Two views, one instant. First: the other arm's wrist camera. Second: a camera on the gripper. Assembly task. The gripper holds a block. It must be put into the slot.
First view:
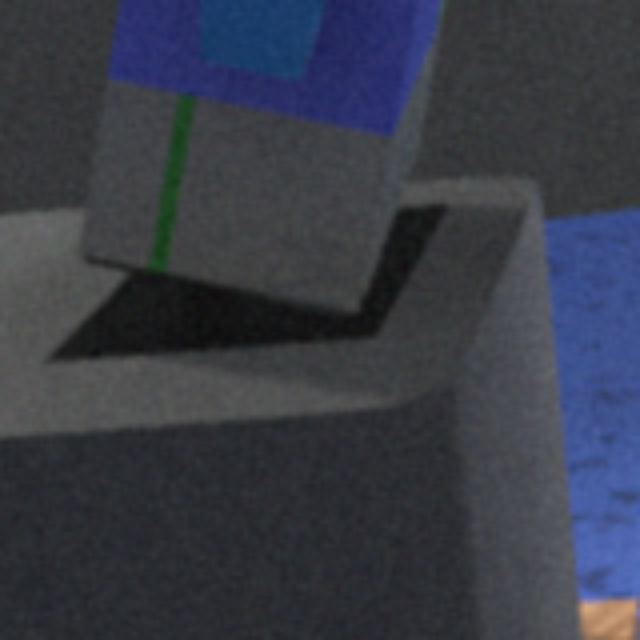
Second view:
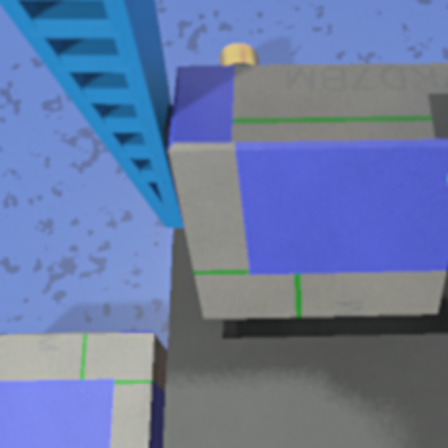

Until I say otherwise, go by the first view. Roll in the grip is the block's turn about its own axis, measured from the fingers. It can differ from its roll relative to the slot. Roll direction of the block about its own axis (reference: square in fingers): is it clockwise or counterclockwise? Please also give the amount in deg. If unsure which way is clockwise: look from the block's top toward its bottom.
counterclockwise, 2°
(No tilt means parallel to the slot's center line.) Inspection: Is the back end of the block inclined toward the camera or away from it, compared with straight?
The back end is inclined 6° toward the camera.
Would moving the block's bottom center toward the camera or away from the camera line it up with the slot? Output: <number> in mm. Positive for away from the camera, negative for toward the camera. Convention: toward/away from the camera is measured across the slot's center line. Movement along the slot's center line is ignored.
-4.4
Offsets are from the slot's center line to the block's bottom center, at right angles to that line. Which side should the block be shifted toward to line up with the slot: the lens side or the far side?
the lens side
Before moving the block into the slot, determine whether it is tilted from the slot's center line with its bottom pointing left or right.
left
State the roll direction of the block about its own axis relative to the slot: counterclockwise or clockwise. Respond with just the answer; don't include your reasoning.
counterclockwise
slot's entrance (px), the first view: (266, 275)
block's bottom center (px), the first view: (260, 212)
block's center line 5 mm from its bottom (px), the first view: (271, 152)
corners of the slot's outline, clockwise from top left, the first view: (177, 224), (450, 203), (375, 338), (42, 363)
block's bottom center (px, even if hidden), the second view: (319, 279)
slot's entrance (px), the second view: (340, 284)
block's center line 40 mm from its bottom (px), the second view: (319, 124)
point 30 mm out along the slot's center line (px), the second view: (336, 219)
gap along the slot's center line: 4.3 mm
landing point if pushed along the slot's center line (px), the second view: (320, 287)
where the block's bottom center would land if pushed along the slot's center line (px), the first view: (266, 265)
